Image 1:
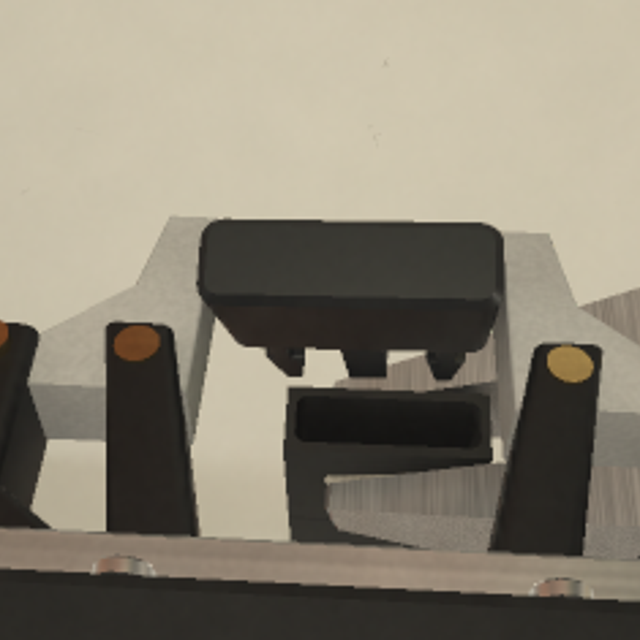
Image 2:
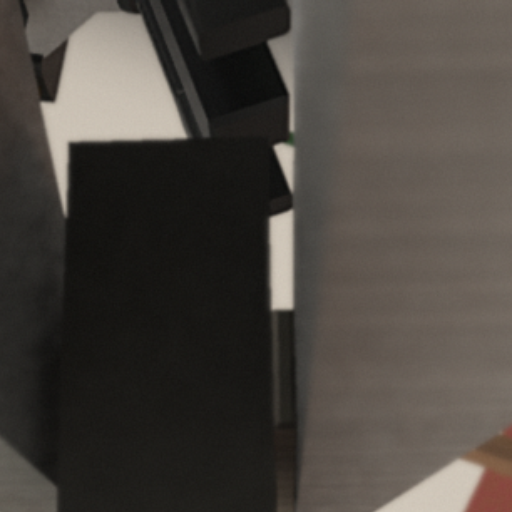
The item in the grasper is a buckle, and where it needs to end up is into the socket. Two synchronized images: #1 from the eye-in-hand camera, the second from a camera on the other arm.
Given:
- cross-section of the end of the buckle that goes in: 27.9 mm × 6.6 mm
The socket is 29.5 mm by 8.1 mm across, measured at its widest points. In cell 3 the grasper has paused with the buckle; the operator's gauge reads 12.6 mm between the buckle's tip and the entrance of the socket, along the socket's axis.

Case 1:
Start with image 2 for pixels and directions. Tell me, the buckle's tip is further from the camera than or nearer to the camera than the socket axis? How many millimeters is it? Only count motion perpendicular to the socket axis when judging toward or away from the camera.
Further, 3 mm
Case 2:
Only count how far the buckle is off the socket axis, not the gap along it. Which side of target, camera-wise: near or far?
Far.
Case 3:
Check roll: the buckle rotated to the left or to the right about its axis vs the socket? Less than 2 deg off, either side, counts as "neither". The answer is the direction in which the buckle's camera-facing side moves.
neither
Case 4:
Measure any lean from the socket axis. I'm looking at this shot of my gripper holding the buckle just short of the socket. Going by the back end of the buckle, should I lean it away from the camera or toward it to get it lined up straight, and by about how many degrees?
Toward the camera, 5°
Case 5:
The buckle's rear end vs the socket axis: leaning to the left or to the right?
Left
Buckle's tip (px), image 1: (369, 357)
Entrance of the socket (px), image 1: (388, 421)
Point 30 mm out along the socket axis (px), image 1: (399, 323)
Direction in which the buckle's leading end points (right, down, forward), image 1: [0.07, 0.27, 0.96]
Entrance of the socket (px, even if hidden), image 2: (191, 265)
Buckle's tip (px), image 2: (252, 135)
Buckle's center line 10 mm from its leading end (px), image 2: (211, 35)
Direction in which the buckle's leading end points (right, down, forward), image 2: [0.33, 0.90, -0.30]
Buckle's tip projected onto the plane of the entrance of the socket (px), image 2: (255, 284)
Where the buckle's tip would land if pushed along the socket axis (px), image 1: (366, 395)
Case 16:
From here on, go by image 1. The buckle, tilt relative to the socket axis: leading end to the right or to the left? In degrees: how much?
Right, 3 deg
